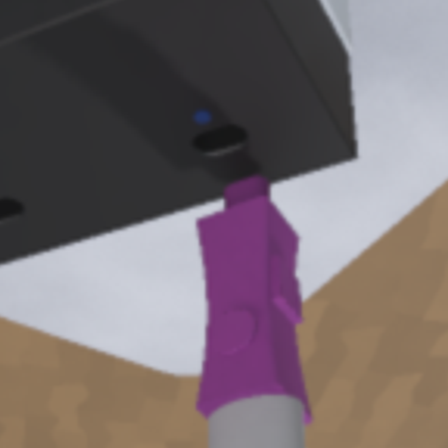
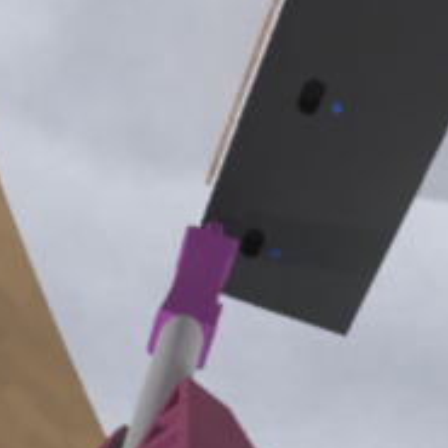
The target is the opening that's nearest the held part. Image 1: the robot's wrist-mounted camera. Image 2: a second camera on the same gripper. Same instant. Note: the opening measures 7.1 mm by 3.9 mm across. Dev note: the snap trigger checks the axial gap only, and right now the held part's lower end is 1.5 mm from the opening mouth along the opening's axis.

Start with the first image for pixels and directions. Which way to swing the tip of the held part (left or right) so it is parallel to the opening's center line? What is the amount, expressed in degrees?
1.4 degrees right
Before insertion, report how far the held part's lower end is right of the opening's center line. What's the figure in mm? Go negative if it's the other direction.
+3.5
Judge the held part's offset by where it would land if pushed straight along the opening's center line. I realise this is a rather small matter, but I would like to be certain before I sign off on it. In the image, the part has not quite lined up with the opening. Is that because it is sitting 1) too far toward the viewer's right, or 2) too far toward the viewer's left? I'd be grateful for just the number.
1
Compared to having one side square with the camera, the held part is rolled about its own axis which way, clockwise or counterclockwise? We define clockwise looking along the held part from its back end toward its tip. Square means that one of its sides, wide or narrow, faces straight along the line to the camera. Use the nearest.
counterclockwise
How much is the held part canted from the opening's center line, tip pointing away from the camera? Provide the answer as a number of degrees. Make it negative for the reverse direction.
+0.7
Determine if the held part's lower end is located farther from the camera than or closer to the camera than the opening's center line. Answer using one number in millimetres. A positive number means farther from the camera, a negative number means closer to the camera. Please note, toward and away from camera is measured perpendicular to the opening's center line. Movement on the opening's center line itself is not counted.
+7.4
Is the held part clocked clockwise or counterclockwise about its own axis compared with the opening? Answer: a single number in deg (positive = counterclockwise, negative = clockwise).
+2.5
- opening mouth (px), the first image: [220, 140]
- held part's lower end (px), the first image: [246, 188]
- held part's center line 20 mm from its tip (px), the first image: [251, 313]
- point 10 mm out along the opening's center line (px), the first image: [219, 201]
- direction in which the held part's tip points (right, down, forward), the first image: [-0.05, -0.74, 0.67]
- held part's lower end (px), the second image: [212, 233]
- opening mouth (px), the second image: [251, 243]
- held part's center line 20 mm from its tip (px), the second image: [195, 292]
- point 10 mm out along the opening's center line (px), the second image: [245, 270]
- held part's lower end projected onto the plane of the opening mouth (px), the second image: [214, 229]
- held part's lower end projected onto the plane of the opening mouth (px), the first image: [246, 179]
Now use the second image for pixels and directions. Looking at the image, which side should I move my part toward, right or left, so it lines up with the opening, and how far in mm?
Right, 8.1 mm
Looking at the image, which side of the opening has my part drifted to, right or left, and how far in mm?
Left, 8.1 mm
